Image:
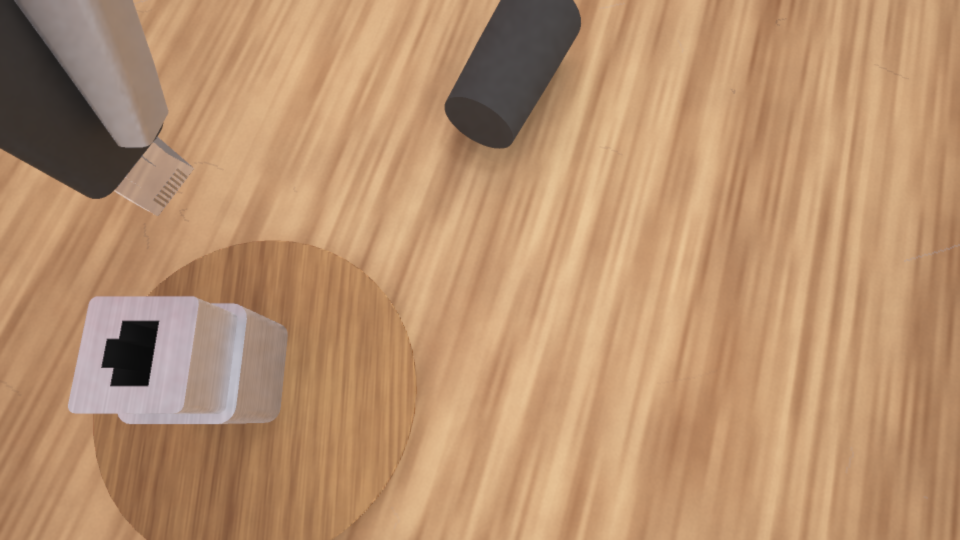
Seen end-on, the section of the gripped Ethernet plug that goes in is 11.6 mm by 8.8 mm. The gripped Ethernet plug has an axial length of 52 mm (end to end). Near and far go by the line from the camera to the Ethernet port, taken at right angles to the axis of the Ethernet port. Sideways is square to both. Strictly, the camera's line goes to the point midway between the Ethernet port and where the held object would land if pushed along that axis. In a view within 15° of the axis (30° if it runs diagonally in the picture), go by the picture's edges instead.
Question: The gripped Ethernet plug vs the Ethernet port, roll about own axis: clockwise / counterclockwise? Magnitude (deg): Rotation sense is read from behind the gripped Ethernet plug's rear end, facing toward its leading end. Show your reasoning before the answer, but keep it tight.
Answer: Across its leading end, its midline runs from (145,209) to (181,161)
Matched to the Ethernet port, that would run from (158,212) to (168,158)
So it's rolled about 28° clockwise
Answer: 28 degrees clockwise
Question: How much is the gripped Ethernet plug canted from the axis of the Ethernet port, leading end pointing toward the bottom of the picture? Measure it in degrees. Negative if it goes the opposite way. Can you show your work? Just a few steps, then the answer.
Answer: Leading end at (163,185)
30 mm back along its center line: (40,95)
If it were straight, that would be at (40,95)
The difference has a component of 0.0 px toward the bottom of the picture
At about 7.09 px/mm, that's 0.0 / 7.09 = 0.0 mm
Its rear end leans asin(0.0 / 30) = 0° that way
Answer: 0
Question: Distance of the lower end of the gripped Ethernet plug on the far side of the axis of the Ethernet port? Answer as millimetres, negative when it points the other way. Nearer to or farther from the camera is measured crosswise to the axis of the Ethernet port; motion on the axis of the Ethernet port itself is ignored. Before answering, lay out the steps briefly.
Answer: Leading end at (163,185), Ethernet port at (135,353)
Gap along the axis ≈ 0.2 mm
Pushed straight in, it lands at (164,185)
Its miss has a component of 65.7 px to the far side
Scale that way ≈ 4.94 px/mm
Offset = 65.7 / 4.94 = 13.3 mm
Answer: 13.3
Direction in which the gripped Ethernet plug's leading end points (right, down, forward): [0.00, 0.27, 0.96]
